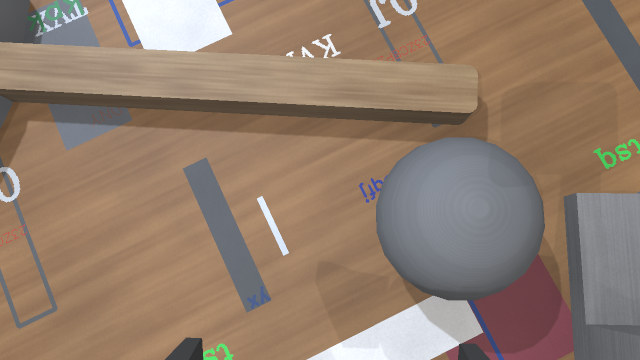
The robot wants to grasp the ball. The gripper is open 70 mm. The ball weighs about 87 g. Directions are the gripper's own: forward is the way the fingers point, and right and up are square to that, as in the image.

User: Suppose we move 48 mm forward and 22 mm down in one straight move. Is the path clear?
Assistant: Yes.

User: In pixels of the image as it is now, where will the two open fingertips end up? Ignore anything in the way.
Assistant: (238, 327) and (422, 331)
